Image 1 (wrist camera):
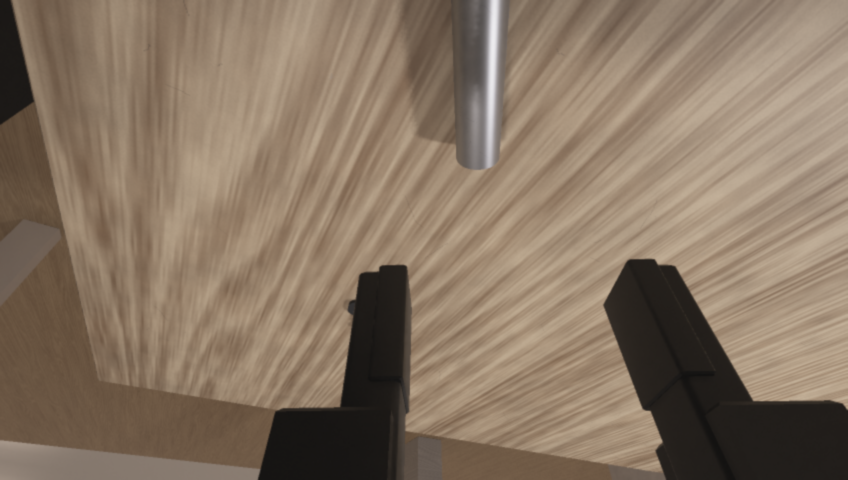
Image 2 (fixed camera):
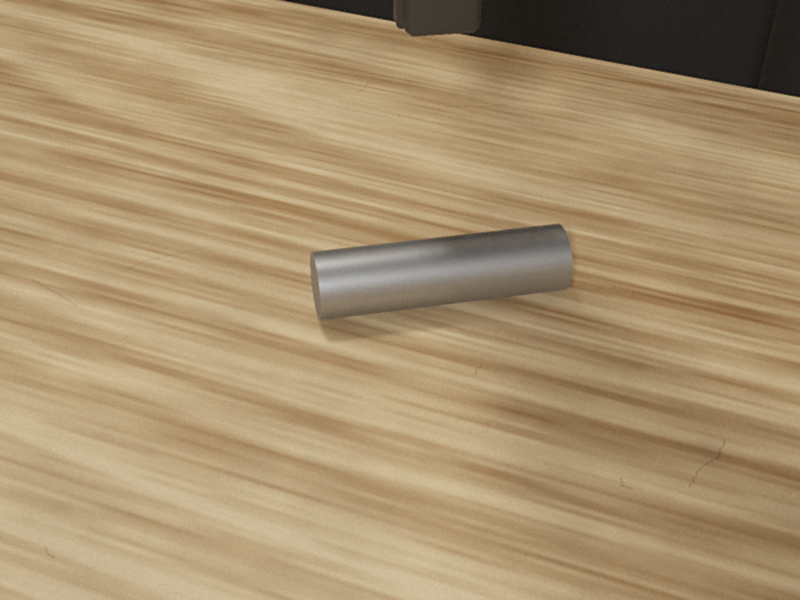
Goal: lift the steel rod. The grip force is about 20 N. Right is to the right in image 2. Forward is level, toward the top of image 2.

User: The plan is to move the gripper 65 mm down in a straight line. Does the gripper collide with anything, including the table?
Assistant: No
